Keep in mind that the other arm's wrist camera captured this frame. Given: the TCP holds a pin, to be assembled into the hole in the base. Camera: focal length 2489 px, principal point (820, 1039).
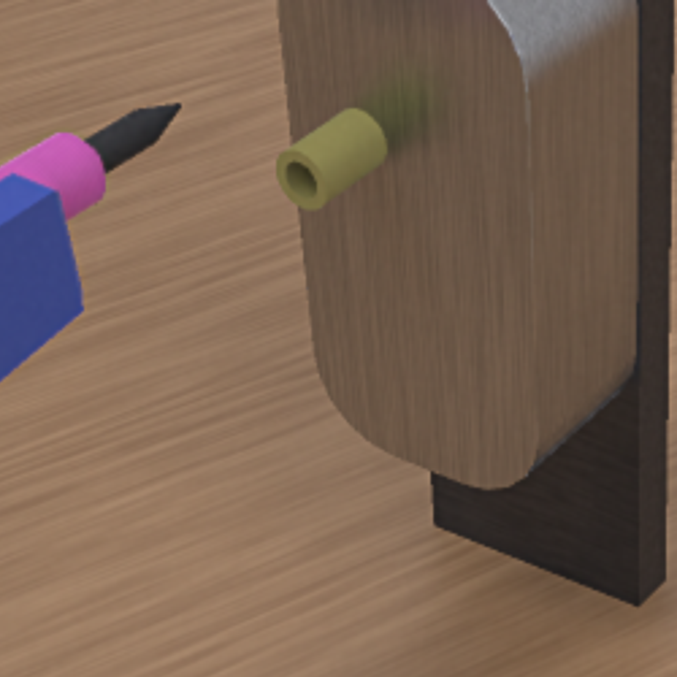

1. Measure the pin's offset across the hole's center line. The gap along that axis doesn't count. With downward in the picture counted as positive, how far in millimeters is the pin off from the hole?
-14.2 mm

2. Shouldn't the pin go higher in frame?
No

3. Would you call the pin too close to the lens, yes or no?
No
